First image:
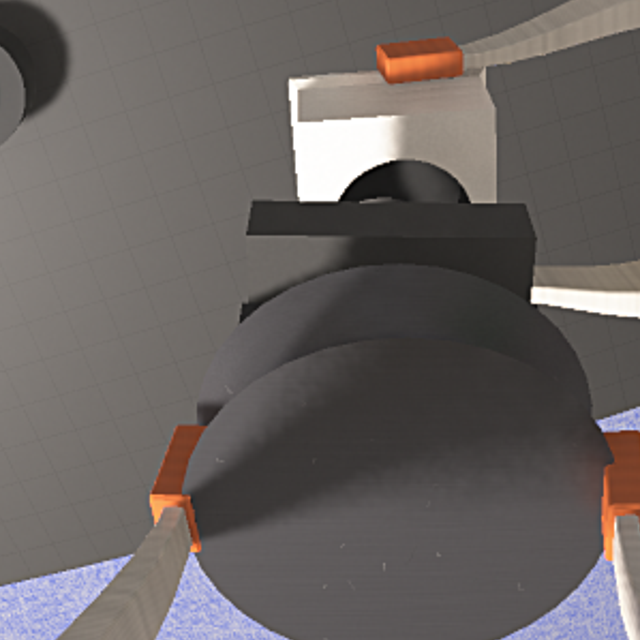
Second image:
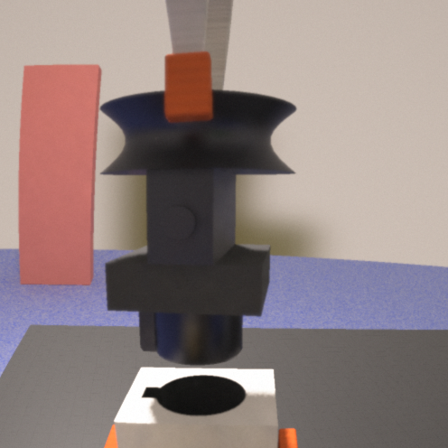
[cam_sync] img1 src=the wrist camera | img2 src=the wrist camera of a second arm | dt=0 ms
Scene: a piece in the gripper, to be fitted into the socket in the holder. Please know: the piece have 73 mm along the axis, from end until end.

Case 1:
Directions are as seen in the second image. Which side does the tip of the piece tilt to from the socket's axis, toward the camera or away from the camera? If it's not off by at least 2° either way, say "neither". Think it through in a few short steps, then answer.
If it were straight, the piece would be seen about 68° from end-on
It's seen about 71° from end-on
Its rear end leans 71 - 68 = 3° away from the camera, so its tip points toward the camera
Answer: Toward
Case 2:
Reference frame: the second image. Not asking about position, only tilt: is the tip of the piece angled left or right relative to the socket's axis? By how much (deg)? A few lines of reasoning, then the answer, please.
Tip at [198, 350]
50 mm back along its center line: [197, 186]
If it were straight, that would be at [194, 186]
The difference has a component of 3.0 px right
At about 3.48 px/mm, that's 3.0 / 3.48 = 0.9 mm
Its rear end leans asin(0.9 / 50) = 1° that way, so its tip points left
Answer: 1° left
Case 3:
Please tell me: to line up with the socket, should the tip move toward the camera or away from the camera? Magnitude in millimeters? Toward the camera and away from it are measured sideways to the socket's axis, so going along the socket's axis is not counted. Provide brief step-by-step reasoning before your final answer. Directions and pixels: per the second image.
The second image: tip at [198, 350], socket at [201, 393]
The first image: tip at [383, 260], socket at [403, 225]
Let g be the gap along the axis, d the offset away from the second image's camera, and s the offset to the right in the second image
s ≈ -0.2 mm
In the second image it looks 13.4 mm out along the axis: 0.89 g + 0.46 d = 13.4
In the first image it looks -5.0 mm across the axis (right is positive): -1.0 d + 0.03 s = -5.0
Solving: g = 12.5 mm, d = 5.0 mm
Answer: 5.0 mm toward
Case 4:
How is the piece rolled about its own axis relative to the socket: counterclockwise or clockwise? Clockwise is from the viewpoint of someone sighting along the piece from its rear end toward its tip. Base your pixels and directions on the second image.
Clockwise
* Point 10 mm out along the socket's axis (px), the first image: [408, 248]
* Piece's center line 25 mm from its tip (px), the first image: [388, 330]
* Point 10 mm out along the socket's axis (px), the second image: [199, 364]
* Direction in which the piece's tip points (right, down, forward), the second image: [-0.01, 0.96, 0.27]
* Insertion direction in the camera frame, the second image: [0.00, 0.95, 0.32]
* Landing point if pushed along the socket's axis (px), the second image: [200, 386]
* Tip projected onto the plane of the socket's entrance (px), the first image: [378, 230]
